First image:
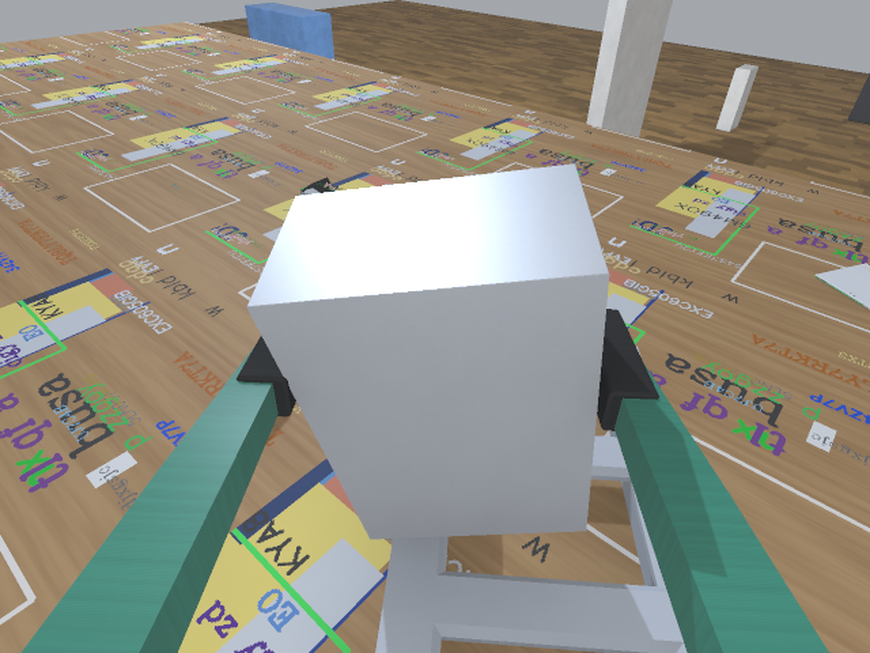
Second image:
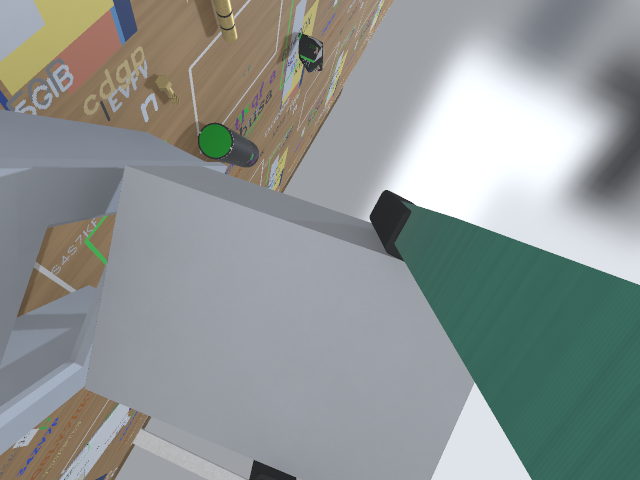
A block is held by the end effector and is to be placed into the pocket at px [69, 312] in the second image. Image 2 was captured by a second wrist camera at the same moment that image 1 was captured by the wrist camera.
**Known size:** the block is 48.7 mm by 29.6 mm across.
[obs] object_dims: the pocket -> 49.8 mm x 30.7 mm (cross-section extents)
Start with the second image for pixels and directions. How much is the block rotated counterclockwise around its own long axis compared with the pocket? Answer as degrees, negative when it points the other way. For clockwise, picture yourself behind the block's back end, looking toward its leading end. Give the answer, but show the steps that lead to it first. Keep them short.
Across its leading end, its midline runs from [130, 356] to [169, 165]
Matched to the pocket, that would run from [128, 357] to [171, 165]
So it's rolled about 2° counterclockwise
Answer: 2

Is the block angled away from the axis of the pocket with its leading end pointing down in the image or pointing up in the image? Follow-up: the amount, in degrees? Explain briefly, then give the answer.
Leading end at [148, 266]
50 mm back along its center line: [350, 342]
If it were straight, that would be at [339, 361]
The difference has a component of 17.7 px up in the image
At about 4.45 px/mm, that's 17.7 / 4.45 = 4.0 mm
Its back end leans asin(4.0 / 50) = 5° that way, so its leading end points down in the image
Answer: down, 5°

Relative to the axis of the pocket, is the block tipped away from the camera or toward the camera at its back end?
toward

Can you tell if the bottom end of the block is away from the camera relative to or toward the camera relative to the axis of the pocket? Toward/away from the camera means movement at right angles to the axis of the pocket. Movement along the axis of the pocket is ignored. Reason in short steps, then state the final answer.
The second image: leading end at [148, 266], pocket at [69, 312]
The first image: leading end at [474, 476], pocket at [546, 516]
Let g be the gap along the axis, d the offset away from the second image's camera, and s the offset downward in the second image
s ≈ -17.0 mm
In the second image it looks 7.8 mm out along the axis: 0.92 g + 0.39 d + 0.03 s = 7.8
In the first image it looks 3.7 mm out along the axis: 0.56 g + 0.8 d - 0.21 s = 3.7
Solving: g = 12.7 mm, d = -8.8 mm
Answer: toward

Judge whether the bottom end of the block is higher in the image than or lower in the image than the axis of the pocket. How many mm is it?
higher, 17.0 mm
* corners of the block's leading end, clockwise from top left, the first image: [384, 432], [567, 421], [586, 531], [370, 539]
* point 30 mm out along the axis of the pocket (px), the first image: [565, 440]
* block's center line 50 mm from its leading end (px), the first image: [446, 331]
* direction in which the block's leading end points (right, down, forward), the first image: [0.14, 0.71, 0.69]
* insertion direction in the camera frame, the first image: [-0.03, 0.78, 0.62]
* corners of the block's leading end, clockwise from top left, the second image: [124, 165], [202, 166], [164, 332], [84, 388]
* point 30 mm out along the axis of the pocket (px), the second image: [182, 367]
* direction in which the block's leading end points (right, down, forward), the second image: [-0.94, -0.33, 0.11]
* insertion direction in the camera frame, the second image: [-0.89, -0.45, -0.03]
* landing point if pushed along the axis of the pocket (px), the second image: [98, 242]
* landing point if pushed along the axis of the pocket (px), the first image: [472, 507]
